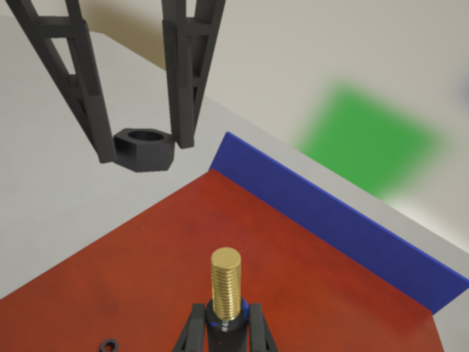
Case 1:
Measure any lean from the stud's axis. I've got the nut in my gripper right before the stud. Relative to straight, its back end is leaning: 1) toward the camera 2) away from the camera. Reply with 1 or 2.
2
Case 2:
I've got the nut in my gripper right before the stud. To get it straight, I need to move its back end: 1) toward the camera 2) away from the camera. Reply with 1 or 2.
1
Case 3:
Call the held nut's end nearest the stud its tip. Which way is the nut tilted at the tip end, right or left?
Left
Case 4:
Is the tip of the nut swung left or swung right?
It's swung left.
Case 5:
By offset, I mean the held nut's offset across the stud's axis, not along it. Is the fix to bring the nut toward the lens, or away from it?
Toward the lens, 19.0 mm.
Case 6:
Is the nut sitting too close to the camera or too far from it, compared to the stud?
Too far
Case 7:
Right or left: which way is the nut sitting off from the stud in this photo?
left
